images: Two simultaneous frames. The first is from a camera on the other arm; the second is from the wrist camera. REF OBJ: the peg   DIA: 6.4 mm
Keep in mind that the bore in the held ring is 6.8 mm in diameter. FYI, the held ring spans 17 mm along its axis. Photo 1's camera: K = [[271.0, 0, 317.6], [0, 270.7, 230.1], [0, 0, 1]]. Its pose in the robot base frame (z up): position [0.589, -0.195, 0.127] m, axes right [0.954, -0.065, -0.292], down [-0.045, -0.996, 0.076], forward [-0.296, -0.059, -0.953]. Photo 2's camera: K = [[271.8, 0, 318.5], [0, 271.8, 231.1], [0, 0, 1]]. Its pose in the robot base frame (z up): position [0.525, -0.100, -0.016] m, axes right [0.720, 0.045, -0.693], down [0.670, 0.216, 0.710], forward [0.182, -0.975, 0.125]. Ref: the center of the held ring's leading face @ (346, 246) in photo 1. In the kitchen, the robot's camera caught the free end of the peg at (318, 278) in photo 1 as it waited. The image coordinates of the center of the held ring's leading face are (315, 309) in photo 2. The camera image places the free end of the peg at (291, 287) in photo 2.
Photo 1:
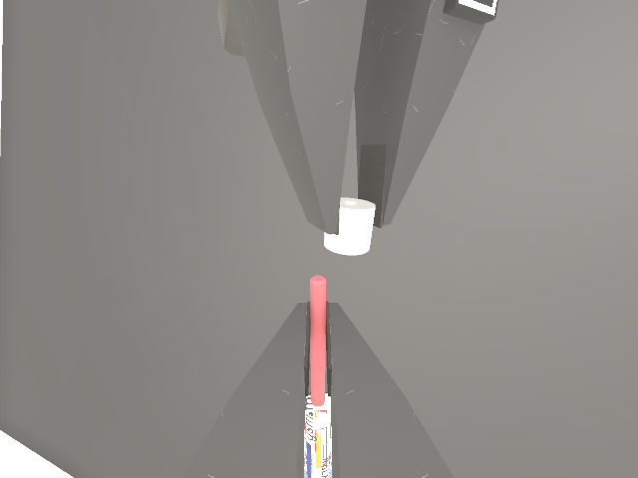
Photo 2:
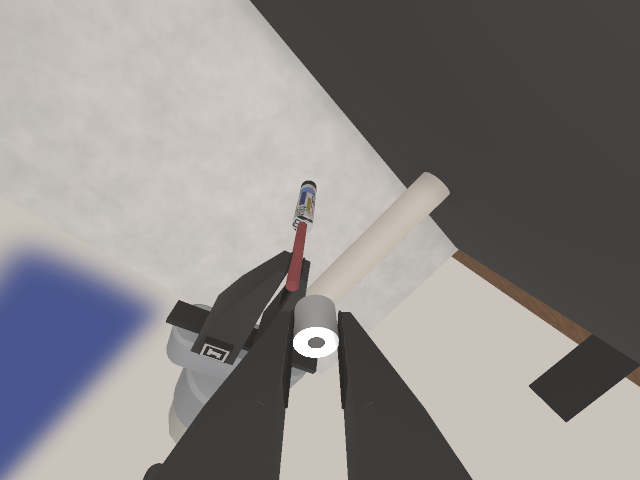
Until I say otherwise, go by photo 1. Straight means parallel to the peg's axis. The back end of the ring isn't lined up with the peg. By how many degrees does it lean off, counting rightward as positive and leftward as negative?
+4°
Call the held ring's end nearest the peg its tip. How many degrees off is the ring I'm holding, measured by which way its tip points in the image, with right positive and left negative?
-4°
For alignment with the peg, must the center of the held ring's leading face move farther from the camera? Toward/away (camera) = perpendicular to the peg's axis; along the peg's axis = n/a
no
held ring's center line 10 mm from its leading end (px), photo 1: (349, 221)
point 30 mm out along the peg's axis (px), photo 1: (318, 202)
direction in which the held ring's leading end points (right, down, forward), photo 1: [-0.07, 0.94, 0.33]
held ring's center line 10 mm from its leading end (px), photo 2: (315, 327)
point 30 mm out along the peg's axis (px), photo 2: (282, 339)
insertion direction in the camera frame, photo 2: [0.02, -0.47, 0.88]
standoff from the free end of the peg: 12.0 mm
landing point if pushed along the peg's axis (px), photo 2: (316, 291)
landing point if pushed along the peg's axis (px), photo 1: (345, 273)
